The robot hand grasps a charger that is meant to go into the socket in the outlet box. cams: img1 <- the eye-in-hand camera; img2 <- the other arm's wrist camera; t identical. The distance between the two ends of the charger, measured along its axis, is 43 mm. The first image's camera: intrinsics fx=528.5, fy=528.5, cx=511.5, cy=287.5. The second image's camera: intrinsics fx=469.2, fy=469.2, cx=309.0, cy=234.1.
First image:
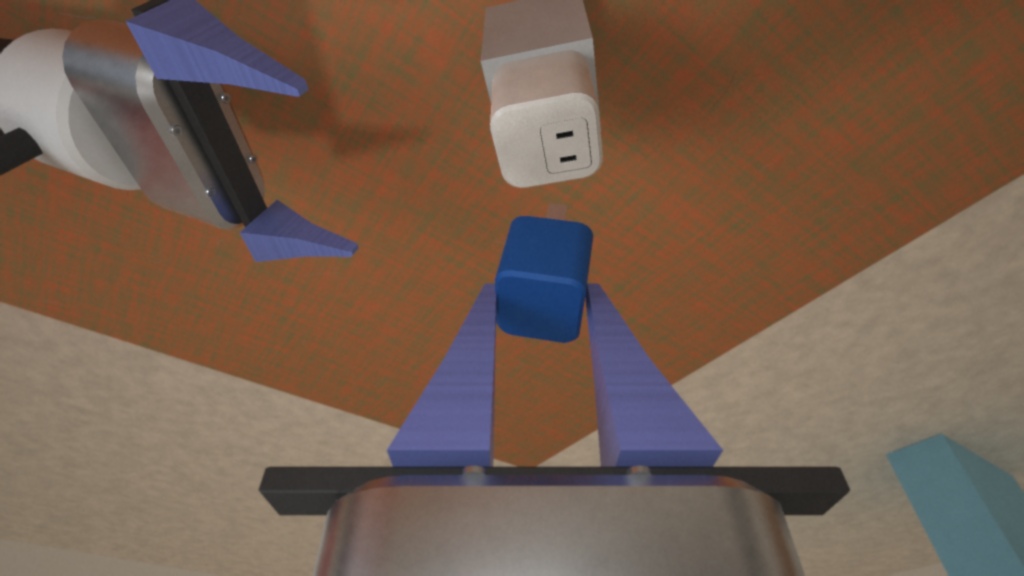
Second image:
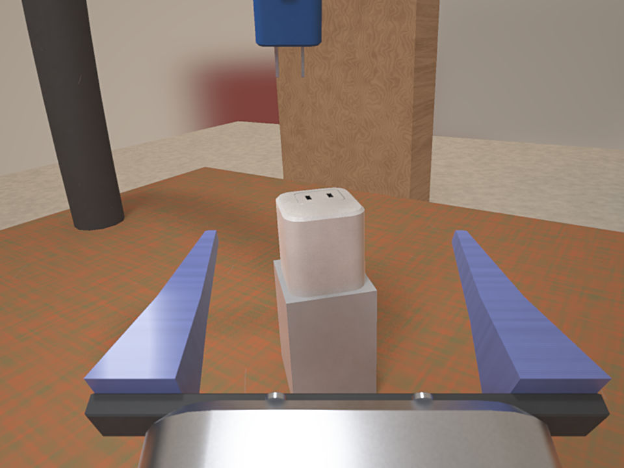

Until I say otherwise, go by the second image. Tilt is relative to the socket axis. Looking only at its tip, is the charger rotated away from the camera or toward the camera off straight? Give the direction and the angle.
Away from the camera, 11°
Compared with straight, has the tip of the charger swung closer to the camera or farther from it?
farther
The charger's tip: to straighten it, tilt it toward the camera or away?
Toward, by 11°.
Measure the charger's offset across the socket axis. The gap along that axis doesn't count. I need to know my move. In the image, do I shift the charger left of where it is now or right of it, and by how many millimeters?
Right of it, 12.1 mm
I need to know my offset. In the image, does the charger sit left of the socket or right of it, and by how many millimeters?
Left of it, 12.1 mm
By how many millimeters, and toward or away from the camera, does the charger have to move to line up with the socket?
8.7 mm away from the camera.
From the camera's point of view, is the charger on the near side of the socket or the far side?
The near side.
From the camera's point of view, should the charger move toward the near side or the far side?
Toward the far side.
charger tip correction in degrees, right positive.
2
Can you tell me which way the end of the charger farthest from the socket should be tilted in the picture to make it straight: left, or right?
Left
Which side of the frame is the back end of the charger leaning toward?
Right
